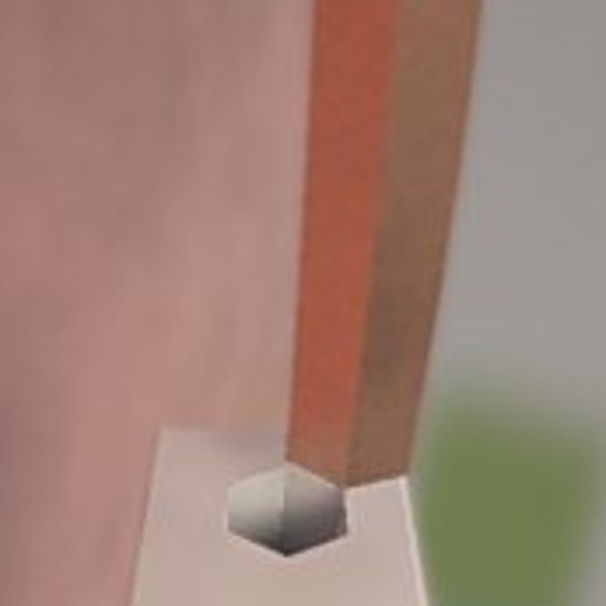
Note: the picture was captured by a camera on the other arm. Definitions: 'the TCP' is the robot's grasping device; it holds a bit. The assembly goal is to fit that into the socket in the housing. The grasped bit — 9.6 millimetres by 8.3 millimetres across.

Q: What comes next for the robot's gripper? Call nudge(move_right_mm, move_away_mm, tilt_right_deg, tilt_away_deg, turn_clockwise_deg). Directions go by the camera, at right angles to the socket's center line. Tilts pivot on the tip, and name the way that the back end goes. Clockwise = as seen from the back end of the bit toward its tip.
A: nudge(-3.8, -0.6, 0, 0, -8)
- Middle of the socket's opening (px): [286, 508]
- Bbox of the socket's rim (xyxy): [226, 468, 347, 554]
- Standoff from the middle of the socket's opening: 5 mm
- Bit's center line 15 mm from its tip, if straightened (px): [373, 251]
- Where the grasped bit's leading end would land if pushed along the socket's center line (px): [340, 509]
